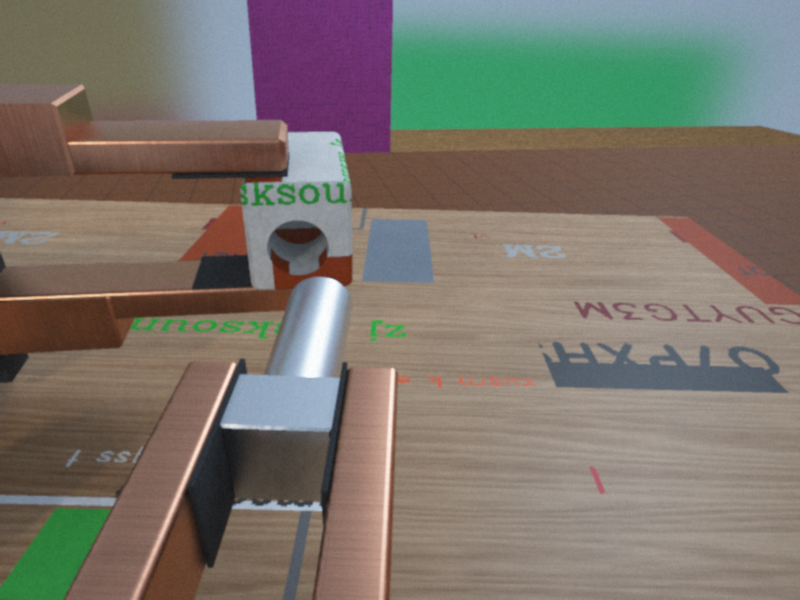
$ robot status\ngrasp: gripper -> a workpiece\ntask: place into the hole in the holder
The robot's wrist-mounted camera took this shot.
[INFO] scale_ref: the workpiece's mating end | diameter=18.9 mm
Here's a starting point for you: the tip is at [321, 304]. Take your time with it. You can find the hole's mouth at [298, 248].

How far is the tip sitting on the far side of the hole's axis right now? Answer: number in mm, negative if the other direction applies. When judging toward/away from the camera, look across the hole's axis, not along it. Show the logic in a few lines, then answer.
Tip at [321, 304], hole at [298, 248]
Gap along the axis ≈ 30.5 mm
Pushed straight in, it lands at [318, 257]
Its miss has a component of 9.3 px to the far side
Scale that way ≈ 2.62 px/mm
Offset = 9.3 / 2.62 = 3.5 mm
Final answer: +3.5

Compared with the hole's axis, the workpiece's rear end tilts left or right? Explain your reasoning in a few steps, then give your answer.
Tip at [321, 304]
50 mm back along its center line: [290, 424]
If it were straight, that would be at [328, 421]
The difference has a component of 37.6 px left
At about 4.5 px/mm, that's 37.6 / 4.5 = 8.4 mm
Its rear end leans asin(8.4 / 50) = 10° that way, so its tip points right
Final answer: left

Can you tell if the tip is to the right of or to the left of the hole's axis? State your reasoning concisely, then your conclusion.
Tip at [321, 304], hole at [298, 248]
Gap along the axis ≈ 30.5 mm
Pushed straight in, it lands at [318, 257]
Its miss has a component of 19.9 px right
Scale that way ≈ 2.96 px/mm
Offset = 19.9 / 2.96 = 6.7 mm
Final answer: right
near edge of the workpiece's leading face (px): [320, 277]
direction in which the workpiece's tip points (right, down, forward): [0.02, -0.53, 0.85]
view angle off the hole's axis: 26 deg
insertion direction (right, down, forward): [-0.15, -0.52, 0.84]
